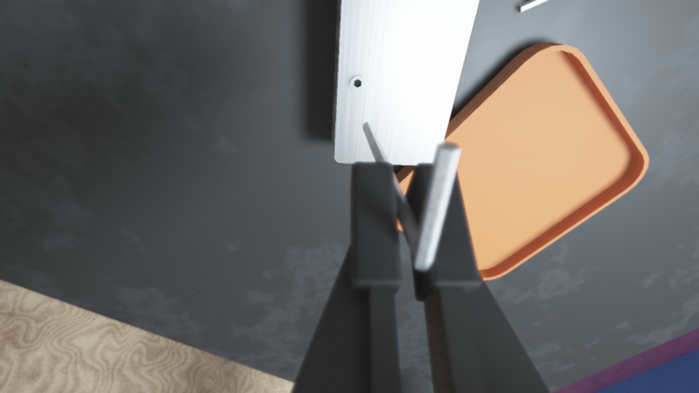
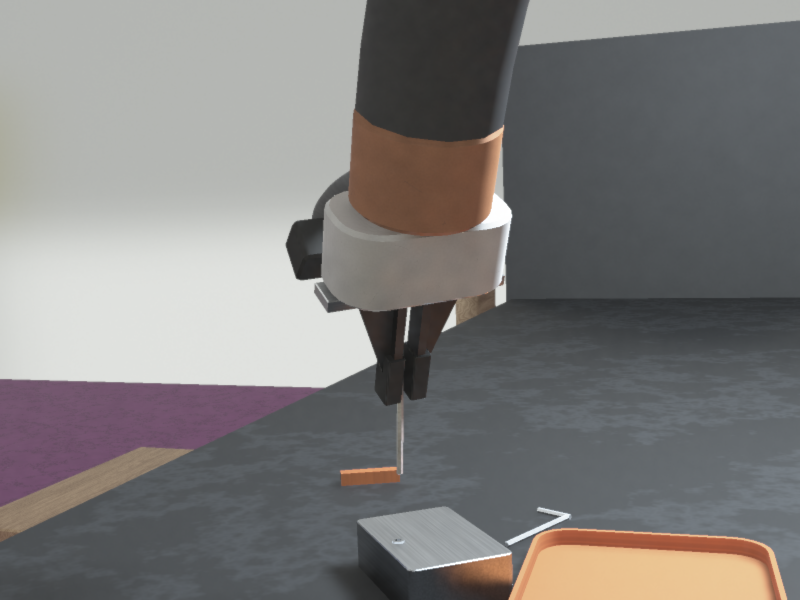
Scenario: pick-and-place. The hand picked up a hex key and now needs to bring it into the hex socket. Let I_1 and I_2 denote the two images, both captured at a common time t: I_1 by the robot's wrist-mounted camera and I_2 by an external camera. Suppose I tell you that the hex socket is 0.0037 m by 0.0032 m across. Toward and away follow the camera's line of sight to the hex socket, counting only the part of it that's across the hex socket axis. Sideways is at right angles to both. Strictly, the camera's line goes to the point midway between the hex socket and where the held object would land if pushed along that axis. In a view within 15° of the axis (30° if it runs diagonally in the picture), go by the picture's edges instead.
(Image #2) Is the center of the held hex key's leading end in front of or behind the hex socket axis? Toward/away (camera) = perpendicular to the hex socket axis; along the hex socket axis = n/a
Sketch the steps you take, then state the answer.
Image #2: tip at (399, 473), hex socket at (398, 539)
Image #1: tip at (366, 126), hex socket at (357, 83)
Let g be the gap along the axis, d the offset away from image #2's camera, and s the offset to the right in image #2
s ≈ 2.0 mm
In image #2 it looks 31.8 mm out along the axis: 0.94 g + 0.33 d = 31.8
In image #1 it looks -3.0 mm across the axis (right is positive): 0.75 d + 0.66 s = -3.0
Solving: g = 35.9 mm, d = -5.8 mm
Final answer: in front
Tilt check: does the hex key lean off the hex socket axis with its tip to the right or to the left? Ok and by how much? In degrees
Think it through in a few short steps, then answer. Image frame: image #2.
Tip at (399, 473)
30 mm back along its center line: (400, 414)
If it were straight, that would be at (397, 414)
The difference has a component of 2.8 px to the right
At about 2.04 px/mm, that's 2.8 / 2.04 = 1.4 mm
Its tail end leans asin(1.4 / 30) = 3° that way, so its tip points to the left
Final answer: 3° left
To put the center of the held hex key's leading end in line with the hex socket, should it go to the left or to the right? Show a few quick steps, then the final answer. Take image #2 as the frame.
Tip at (399, 473), hex socket at (398, 539)
Gap along the axis ≈ 35.7 mm
Pushed straight in, it lands at (402, 543)
Its miss has a component of 4.0 px to the right
Scale that way ≈ 1.99 px/mm
Offset = 4.0 / 1.99 = 2.0 mm
Final answer: left
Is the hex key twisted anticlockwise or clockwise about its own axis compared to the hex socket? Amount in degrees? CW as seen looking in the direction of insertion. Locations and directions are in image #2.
Unclear from this view: somewhere between 13° clockwise and 17° anticlockwise. I'd look again from closer, or from another side.
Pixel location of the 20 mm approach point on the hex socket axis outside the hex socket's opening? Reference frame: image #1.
(363, 95)
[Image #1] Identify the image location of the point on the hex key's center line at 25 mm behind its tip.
(381, 160)
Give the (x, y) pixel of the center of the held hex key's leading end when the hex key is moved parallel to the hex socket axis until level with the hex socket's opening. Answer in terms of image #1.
(356, 97)
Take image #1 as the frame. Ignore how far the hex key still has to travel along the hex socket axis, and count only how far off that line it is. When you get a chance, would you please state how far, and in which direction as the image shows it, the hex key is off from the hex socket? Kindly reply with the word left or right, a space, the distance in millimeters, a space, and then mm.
left 2.7 mm
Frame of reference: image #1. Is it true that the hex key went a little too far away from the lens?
Yes
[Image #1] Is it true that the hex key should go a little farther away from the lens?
No
